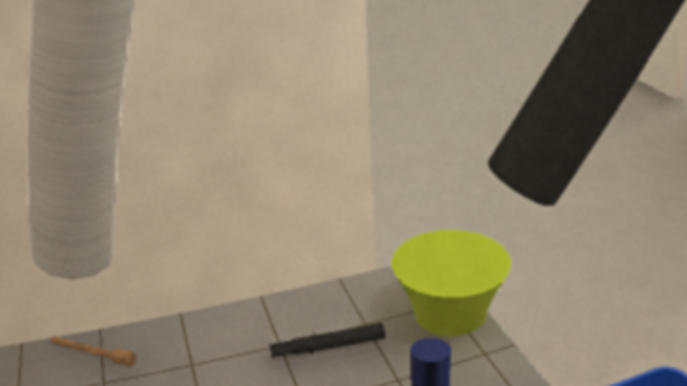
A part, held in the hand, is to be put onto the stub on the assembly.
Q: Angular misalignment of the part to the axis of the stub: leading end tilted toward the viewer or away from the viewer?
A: Toward
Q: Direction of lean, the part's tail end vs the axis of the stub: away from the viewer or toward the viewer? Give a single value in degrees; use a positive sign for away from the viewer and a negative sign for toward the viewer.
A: 5
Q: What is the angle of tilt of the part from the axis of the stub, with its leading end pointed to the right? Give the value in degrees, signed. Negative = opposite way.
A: -29
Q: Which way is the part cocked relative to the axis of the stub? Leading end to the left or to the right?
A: Left
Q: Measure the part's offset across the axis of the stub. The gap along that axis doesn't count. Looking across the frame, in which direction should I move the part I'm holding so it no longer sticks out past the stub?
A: To the left.
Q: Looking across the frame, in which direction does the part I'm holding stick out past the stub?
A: To the right.
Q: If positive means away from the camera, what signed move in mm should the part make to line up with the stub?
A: -4.4 mm
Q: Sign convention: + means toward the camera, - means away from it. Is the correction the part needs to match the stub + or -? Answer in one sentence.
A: The correction is +.
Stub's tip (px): (430, 349)
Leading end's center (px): (520, 184)
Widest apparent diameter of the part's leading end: 81 px
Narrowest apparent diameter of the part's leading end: 19 px
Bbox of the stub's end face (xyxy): [410, 337, 451, 361]
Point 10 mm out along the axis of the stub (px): (431, 286)
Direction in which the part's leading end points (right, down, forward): [-0.51, 0.83, 0.22]
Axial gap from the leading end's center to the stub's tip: 23.0 mm
